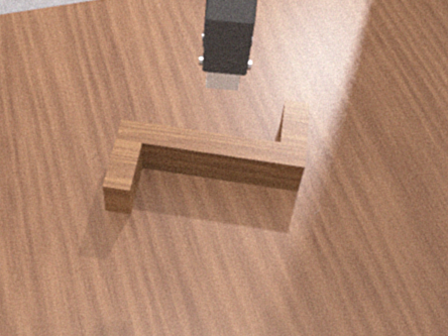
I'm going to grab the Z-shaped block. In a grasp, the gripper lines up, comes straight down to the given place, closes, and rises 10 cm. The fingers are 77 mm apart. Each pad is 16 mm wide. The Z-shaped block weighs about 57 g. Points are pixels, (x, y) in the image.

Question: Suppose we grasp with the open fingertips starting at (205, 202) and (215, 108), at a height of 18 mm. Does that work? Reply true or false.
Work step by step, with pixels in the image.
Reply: Way in: clear.
The fingers overlap it by 10 mm from their tips.
Width at the pads: 17 mm
Once gripped, the pads press on it head-on.
Weight: about 57 g
Center of mass: (210, 155), 1 mm horizontally from the middle of where it's gripped
The pads can hold that.
Answer: true
